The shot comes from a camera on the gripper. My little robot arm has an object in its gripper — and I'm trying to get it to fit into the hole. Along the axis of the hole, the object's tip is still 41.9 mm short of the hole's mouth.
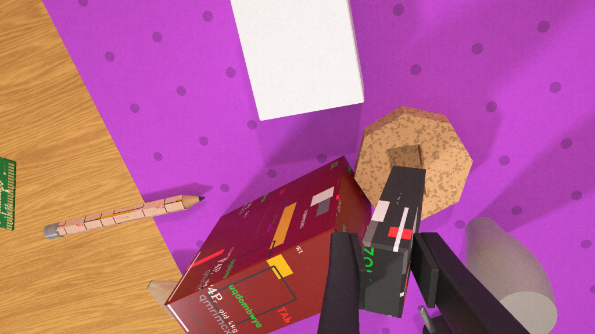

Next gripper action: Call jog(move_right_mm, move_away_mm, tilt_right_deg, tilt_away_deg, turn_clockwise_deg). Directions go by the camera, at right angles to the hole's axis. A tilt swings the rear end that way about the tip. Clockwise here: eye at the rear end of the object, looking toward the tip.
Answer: jog(2.0, 8.1, 11, 2, -12)
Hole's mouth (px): [407, 173]
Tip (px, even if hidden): [407, 193]
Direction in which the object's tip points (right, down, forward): [0.33, -0.36, 0.87]
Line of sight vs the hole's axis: 22°
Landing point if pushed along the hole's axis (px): [399, 159]
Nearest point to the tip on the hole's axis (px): [416, 210]
